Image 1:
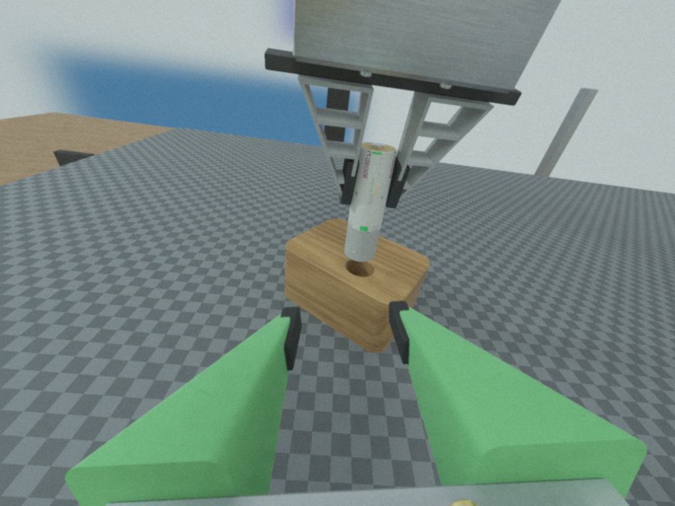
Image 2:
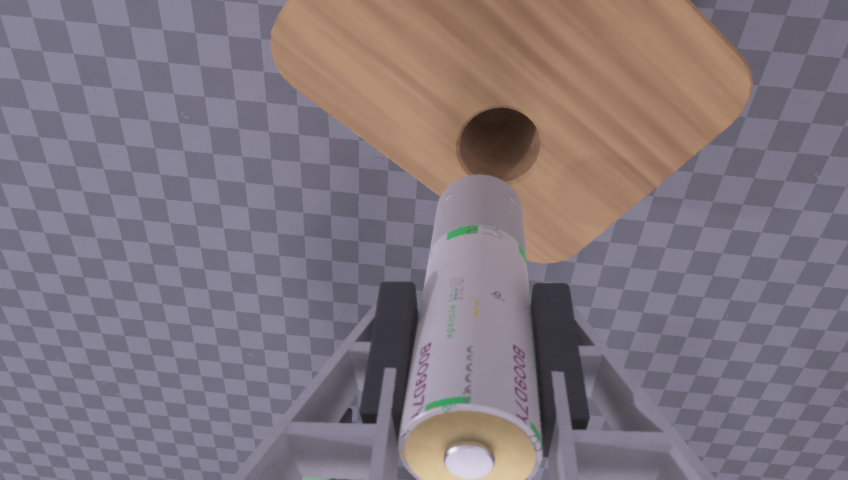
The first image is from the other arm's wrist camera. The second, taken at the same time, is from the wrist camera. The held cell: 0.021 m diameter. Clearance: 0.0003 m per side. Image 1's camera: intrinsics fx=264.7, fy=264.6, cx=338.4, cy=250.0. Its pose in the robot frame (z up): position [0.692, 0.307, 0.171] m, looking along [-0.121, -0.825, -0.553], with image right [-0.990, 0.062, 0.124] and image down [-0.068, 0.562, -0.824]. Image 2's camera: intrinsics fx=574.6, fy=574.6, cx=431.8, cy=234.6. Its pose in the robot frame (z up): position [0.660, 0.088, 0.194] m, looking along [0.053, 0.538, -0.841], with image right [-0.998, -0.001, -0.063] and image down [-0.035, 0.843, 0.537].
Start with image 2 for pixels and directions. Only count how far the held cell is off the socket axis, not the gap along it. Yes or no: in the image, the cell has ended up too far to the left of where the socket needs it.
Yes
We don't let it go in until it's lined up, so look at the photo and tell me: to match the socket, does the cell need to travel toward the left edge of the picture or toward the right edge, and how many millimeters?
Toward the right edge, 5.9 mm
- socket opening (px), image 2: (499, 147)
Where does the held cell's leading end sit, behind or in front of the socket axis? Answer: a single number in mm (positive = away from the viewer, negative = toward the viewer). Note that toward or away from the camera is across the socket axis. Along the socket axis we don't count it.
8.5
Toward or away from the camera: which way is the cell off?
Away from the camera
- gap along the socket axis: 18.7 mm
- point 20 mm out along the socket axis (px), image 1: (365, 244)
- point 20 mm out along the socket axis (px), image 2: (502, 182)
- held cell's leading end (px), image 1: (359, 253)
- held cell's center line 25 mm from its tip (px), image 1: (365, 220)
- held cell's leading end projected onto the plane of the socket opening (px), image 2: (479, 177)
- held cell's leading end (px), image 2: (479, 212)
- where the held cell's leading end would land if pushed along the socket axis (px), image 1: (355, 274)
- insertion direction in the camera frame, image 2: [0.06, -0.54, 0.84]
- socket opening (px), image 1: (360, 266)
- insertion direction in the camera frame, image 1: [-0.12, 0.82, 0.55]
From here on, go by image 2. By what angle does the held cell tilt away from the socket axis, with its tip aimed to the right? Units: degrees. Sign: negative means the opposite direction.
2
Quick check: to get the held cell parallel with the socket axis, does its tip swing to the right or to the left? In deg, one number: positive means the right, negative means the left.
-2
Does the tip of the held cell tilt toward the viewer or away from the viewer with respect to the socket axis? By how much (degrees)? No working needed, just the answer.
0°
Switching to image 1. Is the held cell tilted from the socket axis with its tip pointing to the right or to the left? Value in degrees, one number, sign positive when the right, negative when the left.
1
